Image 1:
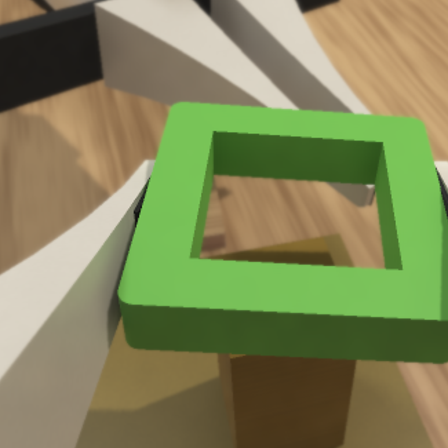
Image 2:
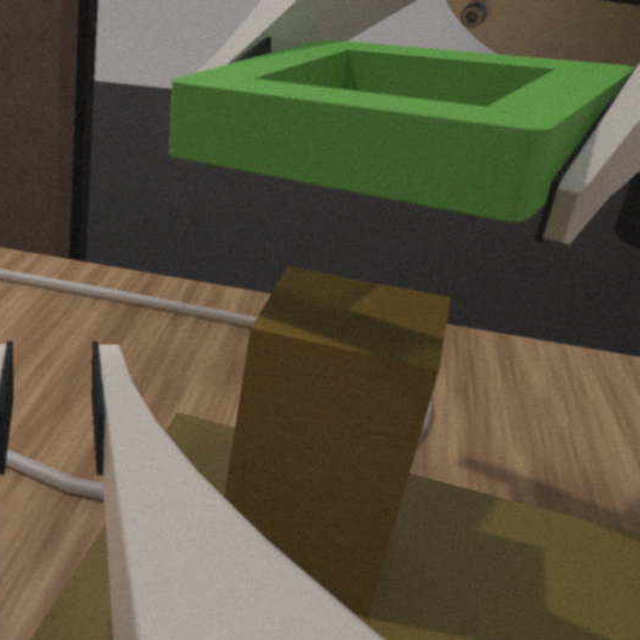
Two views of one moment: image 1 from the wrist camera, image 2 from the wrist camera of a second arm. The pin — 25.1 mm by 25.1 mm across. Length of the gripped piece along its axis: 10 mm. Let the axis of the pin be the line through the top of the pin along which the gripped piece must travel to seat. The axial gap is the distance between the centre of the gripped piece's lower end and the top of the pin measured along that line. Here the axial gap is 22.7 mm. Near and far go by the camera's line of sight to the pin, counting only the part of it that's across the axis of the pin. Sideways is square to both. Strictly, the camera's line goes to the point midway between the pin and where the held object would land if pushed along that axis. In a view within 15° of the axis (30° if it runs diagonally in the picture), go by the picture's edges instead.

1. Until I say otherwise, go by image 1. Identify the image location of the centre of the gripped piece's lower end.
(293, 237)
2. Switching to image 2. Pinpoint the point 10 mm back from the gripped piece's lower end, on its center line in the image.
(405, 74)
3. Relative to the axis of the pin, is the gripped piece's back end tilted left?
Yes
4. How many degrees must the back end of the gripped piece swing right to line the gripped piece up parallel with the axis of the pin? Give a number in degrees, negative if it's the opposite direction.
+2.8
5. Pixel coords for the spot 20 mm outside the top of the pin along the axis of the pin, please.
(384, 180)
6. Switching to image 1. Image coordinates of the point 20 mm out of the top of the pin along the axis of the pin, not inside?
(282, 220)
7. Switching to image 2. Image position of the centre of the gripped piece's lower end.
(393, 147)
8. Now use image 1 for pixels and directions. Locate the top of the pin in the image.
(280, 291)
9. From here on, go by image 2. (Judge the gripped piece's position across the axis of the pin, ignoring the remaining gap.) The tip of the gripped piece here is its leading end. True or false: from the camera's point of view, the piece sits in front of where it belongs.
False
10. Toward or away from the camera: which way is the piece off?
Away from the camera
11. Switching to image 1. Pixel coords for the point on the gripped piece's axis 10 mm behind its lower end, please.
(297, 193)
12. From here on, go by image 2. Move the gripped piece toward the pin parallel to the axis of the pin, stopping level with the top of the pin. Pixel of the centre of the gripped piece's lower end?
(360, 293)
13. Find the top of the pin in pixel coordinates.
(354, 312)
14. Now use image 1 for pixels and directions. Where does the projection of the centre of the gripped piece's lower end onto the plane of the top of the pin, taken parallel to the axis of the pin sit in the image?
(290, 320)
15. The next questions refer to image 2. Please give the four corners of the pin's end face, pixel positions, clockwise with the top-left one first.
(287, 266), (450, 297), (439, 369), (250, 328)
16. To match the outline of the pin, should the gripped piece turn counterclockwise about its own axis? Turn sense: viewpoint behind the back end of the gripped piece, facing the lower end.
Yes
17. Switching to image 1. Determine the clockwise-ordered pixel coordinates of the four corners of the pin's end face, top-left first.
(208, 256), (323, 236), (361, 330), (230, 358)
